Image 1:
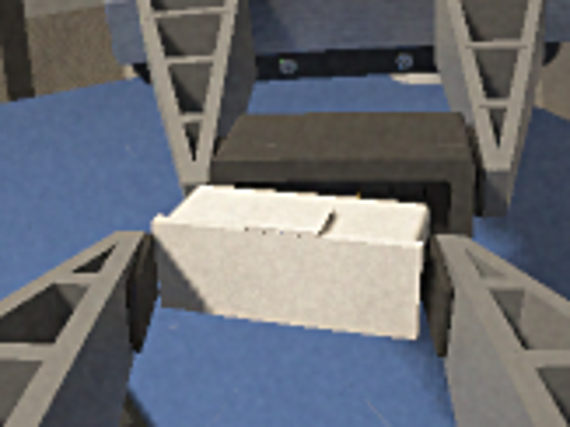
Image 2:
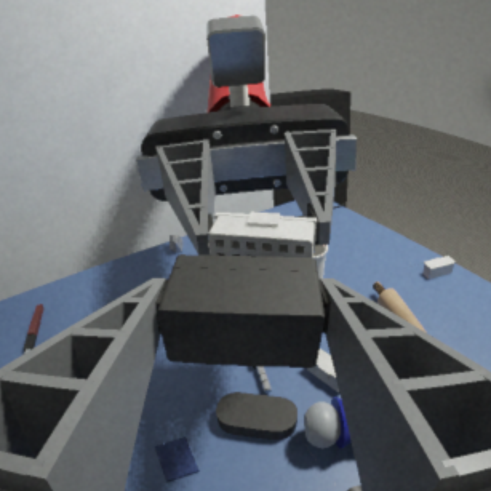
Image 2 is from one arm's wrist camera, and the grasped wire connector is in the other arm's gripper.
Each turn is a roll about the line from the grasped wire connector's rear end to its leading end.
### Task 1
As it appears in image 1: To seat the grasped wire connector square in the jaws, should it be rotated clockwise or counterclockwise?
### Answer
clockwise
